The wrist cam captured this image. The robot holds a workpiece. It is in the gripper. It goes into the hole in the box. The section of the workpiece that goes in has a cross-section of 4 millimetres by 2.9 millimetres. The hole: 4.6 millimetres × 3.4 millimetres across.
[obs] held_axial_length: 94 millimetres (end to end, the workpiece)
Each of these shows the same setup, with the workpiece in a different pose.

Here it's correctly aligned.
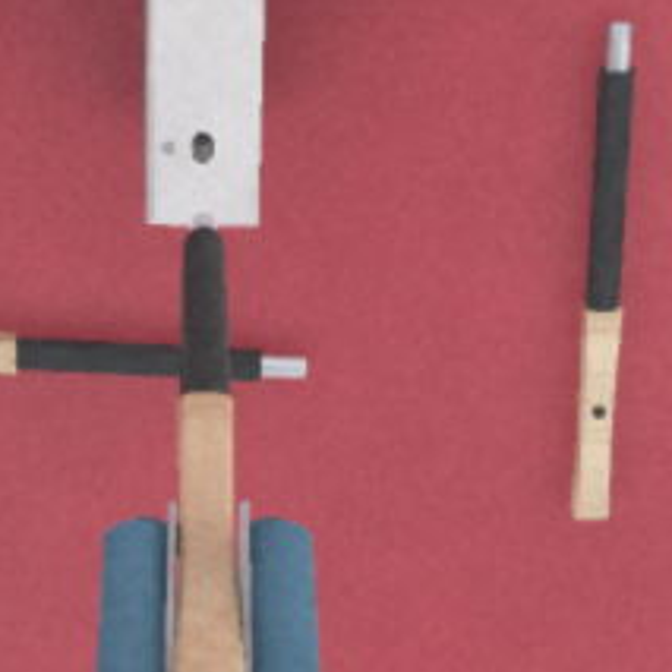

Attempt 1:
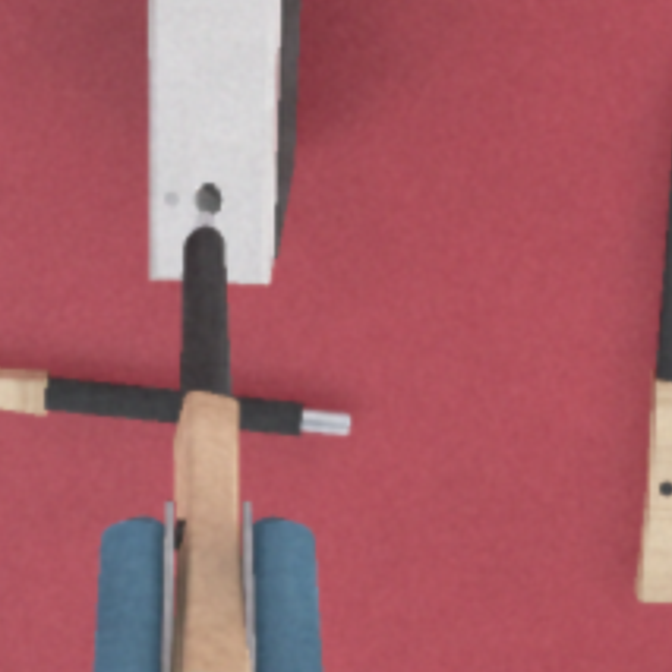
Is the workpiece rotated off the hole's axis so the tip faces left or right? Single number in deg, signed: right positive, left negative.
-6.2

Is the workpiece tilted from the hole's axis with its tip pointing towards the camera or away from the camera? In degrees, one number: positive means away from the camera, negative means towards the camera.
2.1

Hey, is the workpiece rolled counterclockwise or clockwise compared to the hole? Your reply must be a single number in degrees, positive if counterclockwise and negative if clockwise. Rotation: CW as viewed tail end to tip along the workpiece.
-12.9

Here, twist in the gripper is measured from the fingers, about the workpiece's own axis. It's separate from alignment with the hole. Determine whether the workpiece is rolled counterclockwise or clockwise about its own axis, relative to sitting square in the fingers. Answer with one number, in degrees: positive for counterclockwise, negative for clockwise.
-12.9

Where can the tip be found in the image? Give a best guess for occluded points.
(203, 225)

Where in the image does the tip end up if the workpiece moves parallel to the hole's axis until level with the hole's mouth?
(213, 193)

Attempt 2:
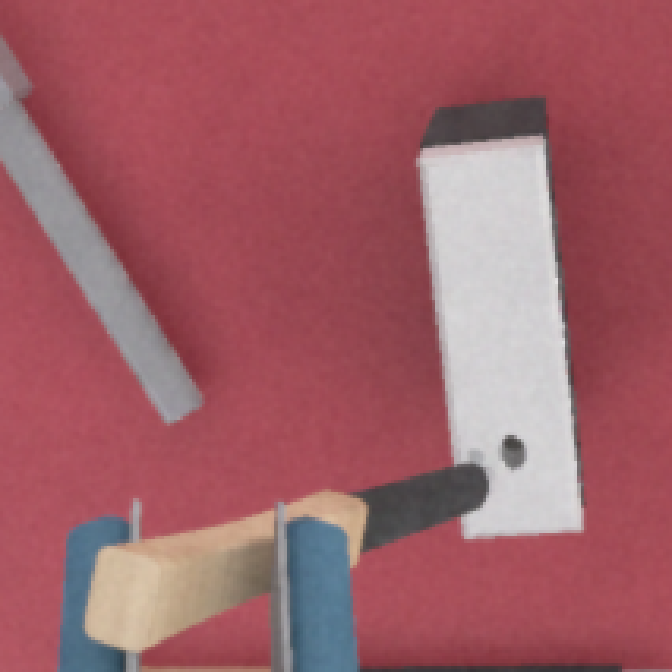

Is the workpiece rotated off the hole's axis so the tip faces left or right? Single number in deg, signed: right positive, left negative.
14.7

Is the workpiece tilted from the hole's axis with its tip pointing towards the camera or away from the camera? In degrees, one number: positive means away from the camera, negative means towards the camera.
13.3

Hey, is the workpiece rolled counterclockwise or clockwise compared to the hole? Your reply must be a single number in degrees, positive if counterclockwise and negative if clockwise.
-16.1

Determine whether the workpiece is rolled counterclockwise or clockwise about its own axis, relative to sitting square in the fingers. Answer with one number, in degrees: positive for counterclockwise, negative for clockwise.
-11.7

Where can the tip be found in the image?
(486, 481)

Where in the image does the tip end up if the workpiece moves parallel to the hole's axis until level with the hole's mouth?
(489, 445)

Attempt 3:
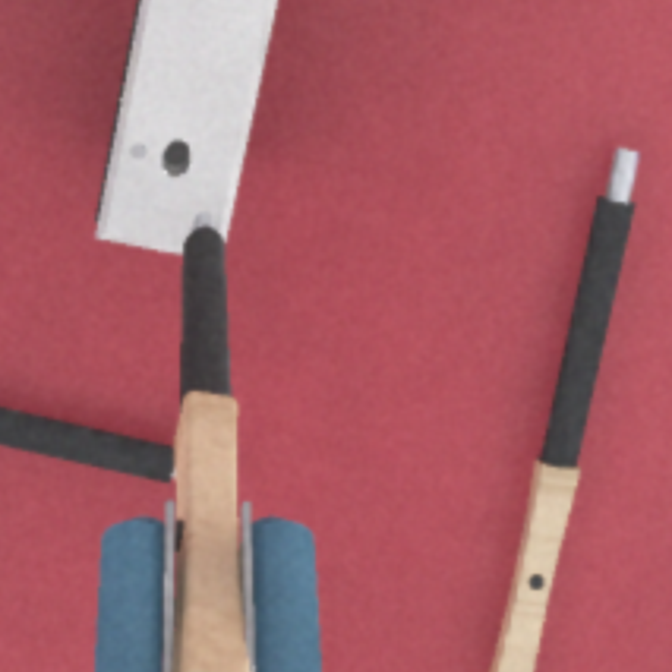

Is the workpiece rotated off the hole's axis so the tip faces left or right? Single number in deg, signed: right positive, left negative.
1.0

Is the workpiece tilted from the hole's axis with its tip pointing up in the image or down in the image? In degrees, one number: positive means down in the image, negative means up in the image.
-8.3

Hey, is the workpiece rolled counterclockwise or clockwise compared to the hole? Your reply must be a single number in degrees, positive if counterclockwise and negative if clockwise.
0.8

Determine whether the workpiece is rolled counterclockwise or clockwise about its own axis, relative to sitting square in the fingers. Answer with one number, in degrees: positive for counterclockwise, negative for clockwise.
-10.3

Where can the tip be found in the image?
(203, 225)

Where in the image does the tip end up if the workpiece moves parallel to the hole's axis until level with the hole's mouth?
(203, 224)
